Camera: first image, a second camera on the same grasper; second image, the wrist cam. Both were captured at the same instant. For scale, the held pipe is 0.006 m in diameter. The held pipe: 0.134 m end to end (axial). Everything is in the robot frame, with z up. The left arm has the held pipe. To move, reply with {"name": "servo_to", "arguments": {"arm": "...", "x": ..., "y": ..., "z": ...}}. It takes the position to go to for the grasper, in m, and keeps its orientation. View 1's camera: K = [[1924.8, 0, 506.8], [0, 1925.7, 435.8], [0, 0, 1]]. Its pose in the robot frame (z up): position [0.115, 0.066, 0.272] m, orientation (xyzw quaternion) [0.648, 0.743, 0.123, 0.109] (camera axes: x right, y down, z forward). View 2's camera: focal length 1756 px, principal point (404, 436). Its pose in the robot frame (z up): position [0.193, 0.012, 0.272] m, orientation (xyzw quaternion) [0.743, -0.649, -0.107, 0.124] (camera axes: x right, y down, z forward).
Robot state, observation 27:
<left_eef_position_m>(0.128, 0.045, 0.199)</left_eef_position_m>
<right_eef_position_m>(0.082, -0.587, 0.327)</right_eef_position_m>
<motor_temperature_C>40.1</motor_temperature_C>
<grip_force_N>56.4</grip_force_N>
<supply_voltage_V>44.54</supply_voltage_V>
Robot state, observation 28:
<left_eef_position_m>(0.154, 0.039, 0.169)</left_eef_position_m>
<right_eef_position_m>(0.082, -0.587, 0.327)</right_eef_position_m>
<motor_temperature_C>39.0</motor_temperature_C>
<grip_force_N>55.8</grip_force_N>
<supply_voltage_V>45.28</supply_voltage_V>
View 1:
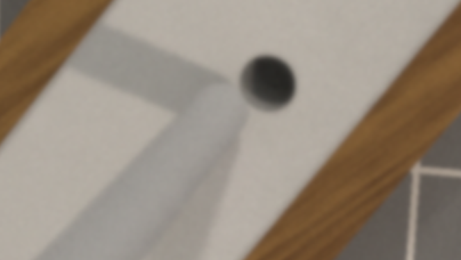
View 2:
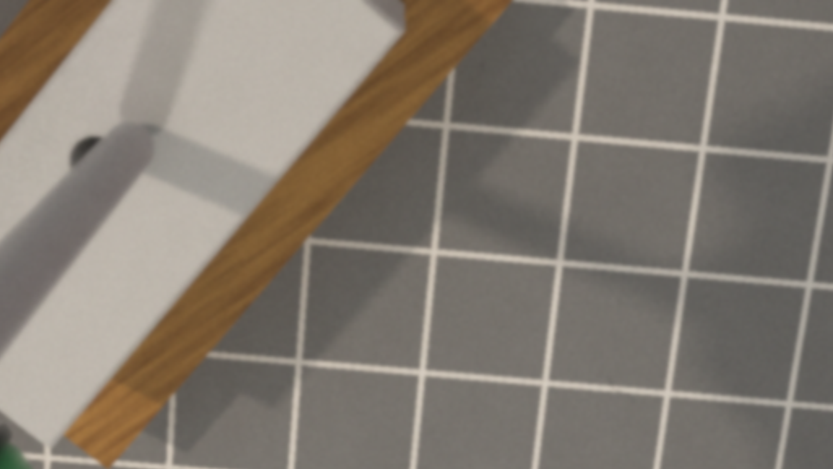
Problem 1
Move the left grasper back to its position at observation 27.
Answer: {"name": "servo_to", "arguments": {"arm": "left", "x": 0.128, "y": 0.045, "z": 0.199}}
